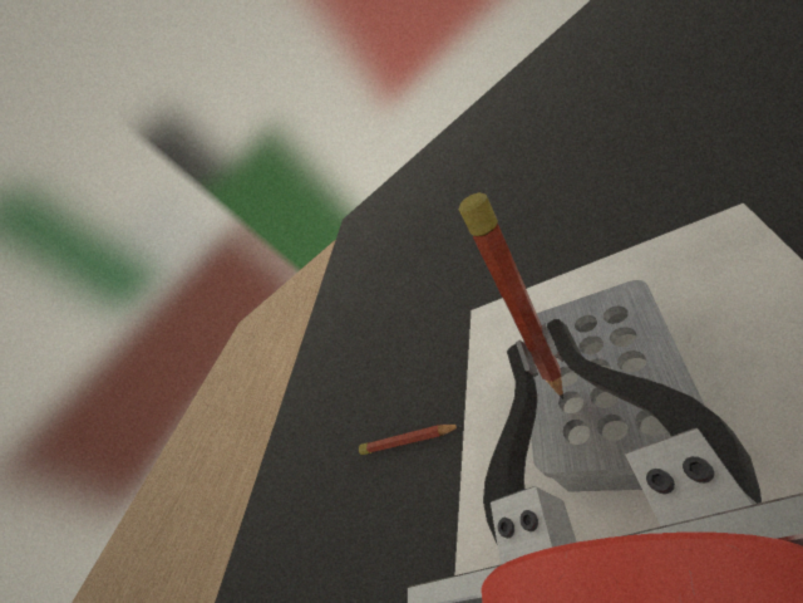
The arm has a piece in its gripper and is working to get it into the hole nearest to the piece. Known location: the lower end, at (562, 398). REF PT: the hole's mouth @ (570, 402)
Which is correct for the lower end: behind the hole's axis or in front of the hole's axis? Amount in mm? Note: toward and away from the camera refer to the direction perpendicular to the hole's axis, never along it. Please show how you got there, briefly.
Lower end at (562, 398), hole at (570, 402)
Gap along the axis ≈ 0.6 mm
Pushed straight in, it lands at (563, 399)
Its miss has a component of 6.8 px away from the viewer
Scale that way ≈ 1.97 px/mm
Offset = 6.8 / 1.97 = 3.5 mm
Answer: behind, 3.5 mm

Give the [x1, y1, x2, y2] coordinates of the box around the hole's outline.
[558, 391, 583, 413]

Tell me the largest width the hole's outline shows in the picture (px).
25 px

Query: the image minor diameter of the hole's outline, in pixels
22 px

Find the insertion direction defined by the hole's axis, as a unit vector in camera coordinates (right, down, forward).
[0.64, 0.62, 0.45]

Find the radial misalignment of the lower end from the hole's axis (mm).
3.9 mm
